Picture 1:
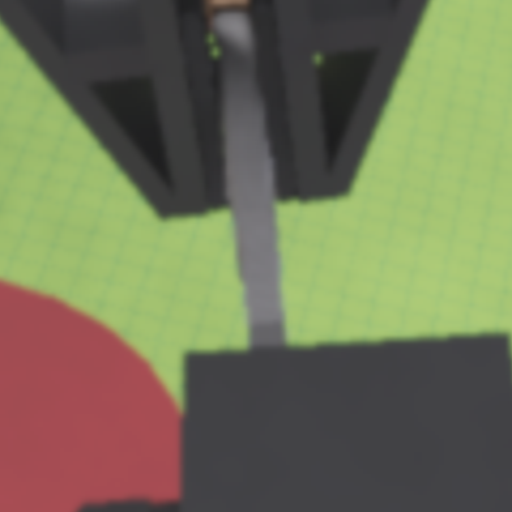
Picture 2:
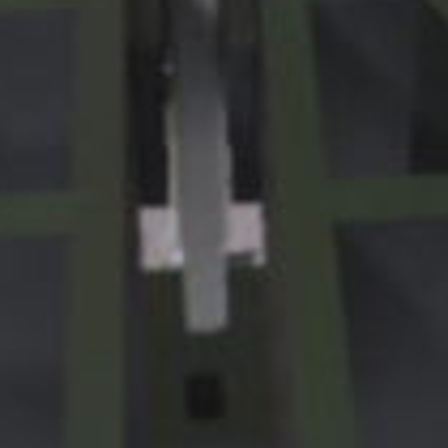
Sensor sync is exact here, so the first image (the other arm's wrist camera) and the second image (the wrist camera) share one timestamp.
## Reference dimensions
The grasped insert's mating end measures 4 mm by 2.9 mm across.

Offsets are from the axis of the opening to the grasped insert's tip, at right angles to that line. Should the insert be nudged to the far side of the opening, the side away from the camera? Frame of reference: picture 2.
No
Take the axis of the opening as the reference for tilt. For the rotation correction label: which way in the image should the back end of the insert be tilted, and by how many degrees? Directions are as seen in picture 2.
Right, 3.1°
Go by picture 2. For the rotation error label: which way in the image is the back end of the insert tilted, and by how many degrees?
Left, 3.1°
